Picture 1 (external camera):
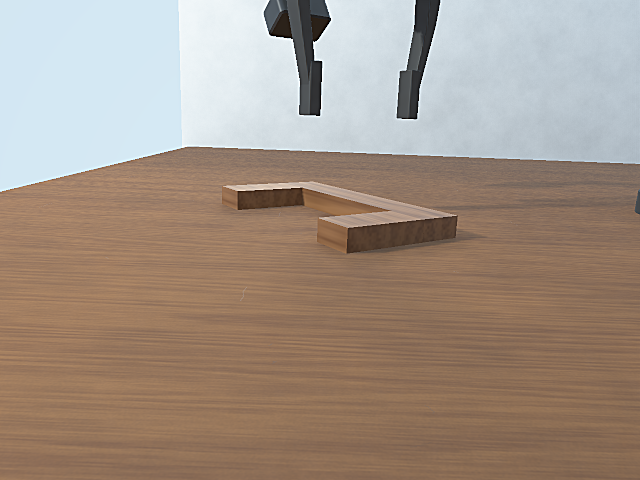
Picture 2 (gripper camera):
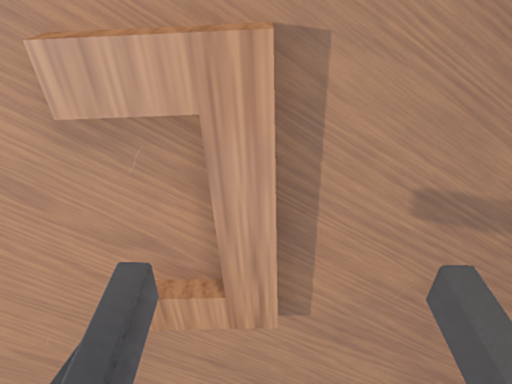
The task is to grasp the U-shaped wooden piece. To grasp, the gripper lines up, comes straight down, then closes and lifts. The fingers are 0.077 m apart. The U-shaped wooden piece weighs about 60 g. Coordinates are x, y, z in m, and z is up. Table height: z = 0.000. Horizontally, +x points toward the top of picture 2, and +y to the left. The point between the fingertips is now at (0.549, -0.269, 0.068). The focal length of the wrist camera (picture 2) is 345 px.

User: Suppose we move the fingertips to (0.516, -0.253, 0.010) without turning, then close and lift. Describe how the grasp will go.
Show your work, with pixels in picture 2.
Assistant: Open fingertips: (165, 234) and (328, 236)
Their height above the table: 0.010 m
Way in: clear.
The fingers overlap it by 0.003 m from their tips.
Width at the pads: 0.027 m
Once gripped, the pads press on it head-on.
Weight: about 60 g
Center of mass: (210, 214), 0.020 m horizontally from the middle of where it's gripped
The pads can hold that.
Answer: It's held firmly, and lifts cleanly.

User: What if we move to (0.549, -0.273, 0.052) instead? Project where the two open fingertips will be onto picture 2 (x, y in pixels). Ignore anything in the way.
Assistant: (182, 242) and (426, 244)

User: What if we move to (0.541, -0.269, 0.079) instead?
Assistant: (150, 332) and (439, 335)

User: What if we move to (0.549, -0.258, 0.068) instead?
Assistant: (116, 280) and (391, 282)

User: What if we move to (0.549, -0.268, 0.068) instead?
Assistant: (152, 280) and (427, 283)

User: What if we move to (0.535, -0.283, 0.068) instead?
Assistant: (209, 312) and (464, 315)

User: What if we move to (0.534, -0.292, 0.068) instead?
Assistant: (239, 314) and (493, 317)

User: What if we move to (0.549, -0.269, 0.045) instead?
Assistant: (172, 227) and (403, 229)

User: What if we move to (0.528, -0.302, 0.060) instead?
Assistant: (270, 305) and (502, 307)
